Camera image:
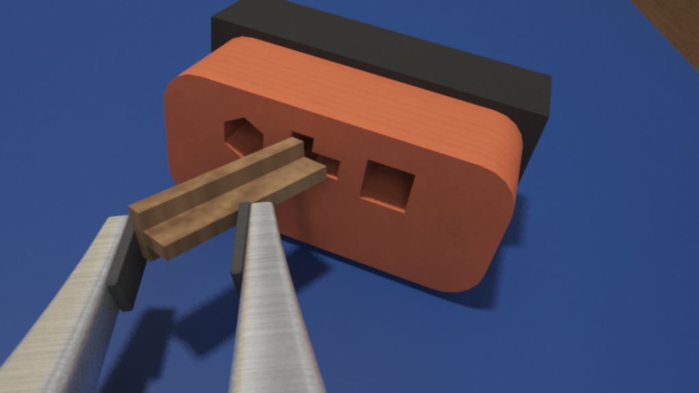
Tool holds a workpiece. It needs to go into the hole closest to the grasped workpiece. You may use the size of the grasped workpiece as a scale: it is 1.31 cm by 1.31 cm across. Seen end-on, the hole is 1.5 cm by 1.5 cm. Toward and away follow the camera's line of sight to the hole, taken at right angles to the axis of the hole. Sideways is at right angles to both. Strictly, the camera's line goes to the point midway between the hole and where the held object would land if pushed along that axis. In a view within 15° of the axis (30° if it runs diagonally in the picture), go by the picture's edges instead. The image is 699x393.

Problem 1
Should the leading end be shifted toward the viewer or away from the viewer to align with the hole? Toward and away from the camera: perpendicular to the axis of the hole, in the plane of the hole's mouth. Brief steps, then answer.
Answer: Leading end at (309, 165), hole at (313, 162)
Gap along the axis ≈ 4.3 mm
Pushed straight in, it lands at (315, 157)
Its miss has a component of 5.1 px toward the viewer
Scale that way ≈ 2.74 px/mm
Offset = 5.1 / 2.74 = 1.9 mm
Answer: away

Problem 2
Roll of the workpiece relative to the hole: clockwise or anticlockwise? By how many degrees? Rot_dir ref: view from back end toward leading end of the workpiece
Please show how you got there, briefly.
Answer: Across its leading end, its midline runs from (308, 143) to (310, 185)
Matched to the hole, that would run from (312, 145) to (306, 183)
So it's rolled about 13° anticlockwise
Answer: anticlockwise, 13°
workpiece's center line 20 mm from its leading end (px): (252, 192)
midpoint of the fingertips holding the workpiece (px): (195, 221)
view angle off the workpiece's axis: 52°
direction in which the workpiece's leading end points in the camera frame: [0.67, -0.38, 0.64]
